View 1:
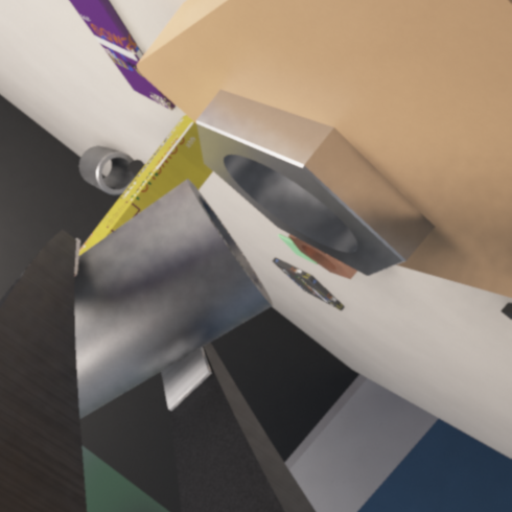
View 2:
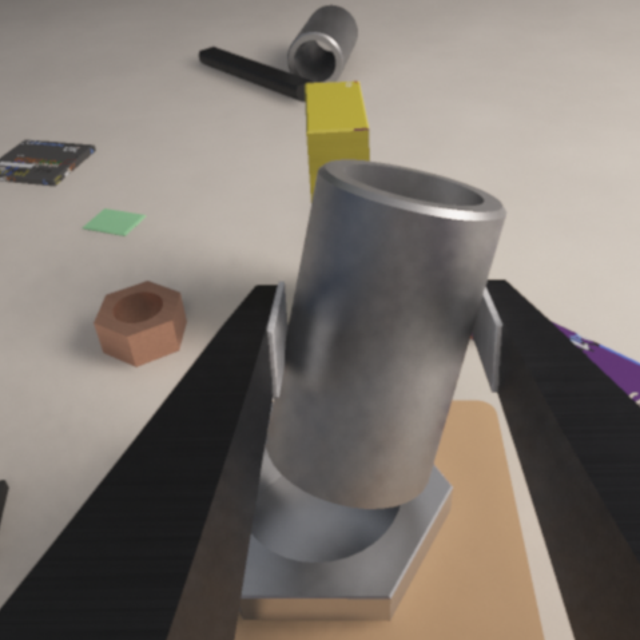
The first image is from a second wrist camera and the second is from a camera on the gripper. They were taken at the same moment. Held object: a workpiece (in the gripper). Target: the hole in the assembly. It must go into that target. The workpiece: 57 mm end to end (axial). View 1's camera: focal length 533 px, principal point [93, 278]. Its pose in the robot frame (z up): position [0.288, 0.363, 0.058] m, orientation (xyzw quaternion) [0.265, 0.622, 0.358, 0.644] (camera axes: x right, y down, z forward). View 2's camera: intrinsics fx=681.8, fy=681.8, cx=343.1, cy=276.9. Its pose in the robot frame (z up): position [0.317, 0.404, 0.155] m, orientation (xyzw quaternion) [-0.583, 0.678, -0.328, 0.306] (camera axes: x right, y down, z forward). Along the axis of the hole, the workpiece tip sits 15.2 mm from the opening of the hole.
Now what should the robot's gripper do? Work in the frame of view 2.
Tilt the workpiece's back end 14° left and 16° closer to the camera, pivoting on its tip. Shift the workpiece 6 mm left and 4 mm farther from the camera. Then guide it straight in.
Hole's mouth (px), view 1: [287, 204]
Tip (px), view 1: [230, 241]
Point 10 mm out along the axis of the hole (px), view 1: [259, 238]
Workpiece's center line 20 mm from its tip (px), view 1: [157, 288]
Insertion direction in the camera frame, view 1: [0.61, -0.79, -0.08]
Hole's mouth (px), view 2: [320, 486]
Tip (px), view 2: [348, 452]
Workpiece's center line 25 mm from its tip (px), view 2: [374, 343]
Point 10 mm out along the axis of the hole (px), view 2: [318, 457]
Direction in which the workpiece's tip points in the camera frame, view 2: [-0.20, 0.92, 0.33]
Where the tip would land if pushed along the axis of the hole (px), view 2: [350, 497]
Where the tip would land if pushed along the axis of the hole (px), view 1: [273, 187]
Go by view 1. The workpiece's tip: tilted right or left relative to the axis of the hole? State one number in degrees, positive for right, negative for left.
19
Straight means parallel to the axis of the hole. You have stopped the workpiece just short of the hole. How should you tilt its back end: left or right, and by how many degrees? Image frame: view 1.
Right, 19°
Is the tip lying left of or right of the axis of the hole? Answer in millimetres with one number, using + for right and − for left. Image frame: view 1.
-5
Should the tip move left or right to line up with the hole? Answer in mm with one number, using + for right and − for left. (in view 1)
5
